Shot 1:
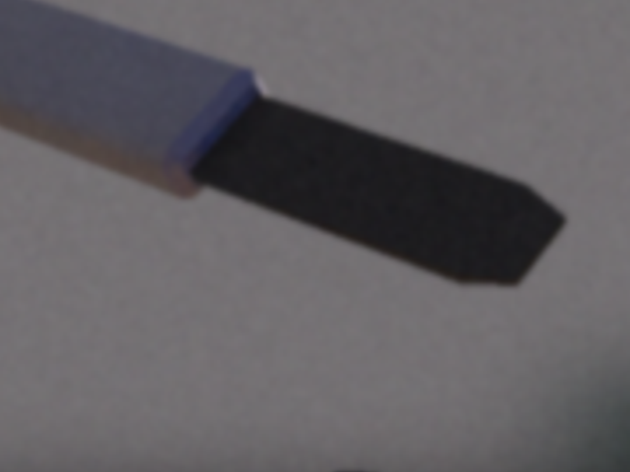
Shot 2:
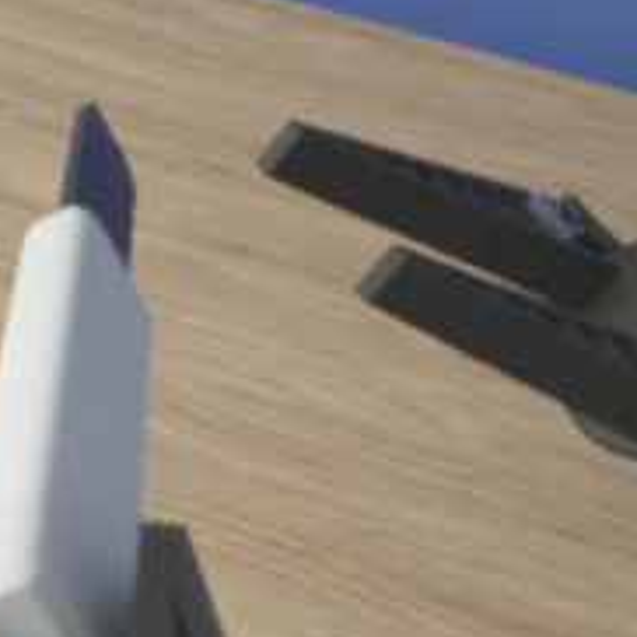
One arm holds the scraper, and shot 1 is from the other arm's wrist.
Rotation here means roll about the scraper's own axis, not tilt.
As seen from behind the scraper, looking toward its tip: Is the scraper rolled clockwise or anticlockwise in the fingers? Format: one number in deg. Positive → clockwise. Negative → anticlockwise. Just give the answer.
-31
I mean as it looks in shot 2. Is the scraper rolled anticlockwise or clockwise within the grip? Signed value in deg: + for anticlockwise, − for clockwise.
31
